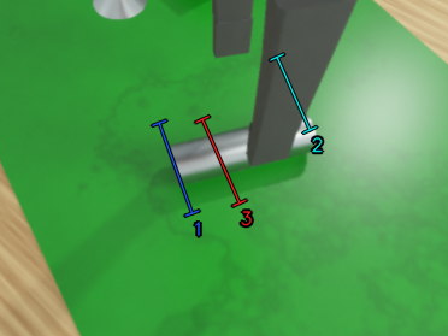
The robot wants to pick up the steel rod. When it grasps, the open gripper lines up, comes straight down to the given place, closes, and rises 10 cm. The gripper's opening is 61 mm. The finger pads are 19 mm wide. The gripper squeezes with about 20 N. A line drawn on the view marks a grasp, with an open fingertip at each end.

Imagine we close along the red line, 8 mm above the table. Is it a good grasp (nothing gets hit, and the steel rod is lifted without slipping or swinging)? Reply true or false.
true
